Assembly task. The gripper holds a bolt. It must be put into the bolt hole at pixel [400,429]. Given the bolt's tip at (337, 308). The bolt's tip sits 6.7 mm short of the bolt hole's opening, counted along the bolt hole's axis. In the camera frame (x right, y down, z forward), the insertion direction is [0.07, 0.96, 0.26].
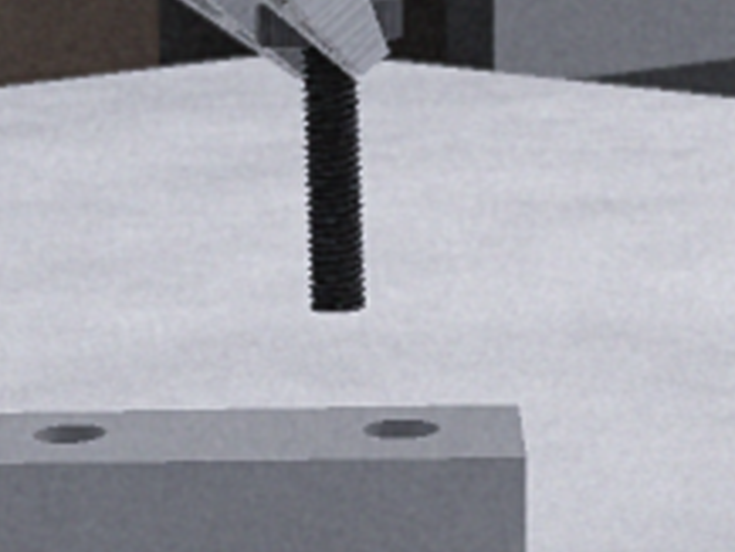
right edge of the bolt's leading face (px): (366, 307)
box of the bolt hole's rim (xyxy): [362, 419, 439, 438]
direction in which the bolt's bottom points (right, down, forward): [0.08, 0.97, 0.25]
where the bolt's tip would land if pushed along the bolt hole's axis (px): (338, 355)
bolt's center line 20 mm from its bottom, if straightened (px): (334, 163)
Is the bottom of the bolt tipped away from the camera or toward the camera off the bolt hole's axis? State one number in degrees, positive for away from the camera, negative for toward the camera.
-1
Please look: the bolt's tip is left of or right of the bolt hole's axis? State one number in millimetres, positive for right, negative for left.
-7.7
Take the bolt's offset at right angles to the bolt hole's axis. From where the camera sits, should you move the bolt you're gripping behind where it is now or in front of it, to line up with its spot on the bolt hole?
In front
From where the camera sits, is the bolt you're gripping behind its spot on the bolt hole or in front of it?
Behind
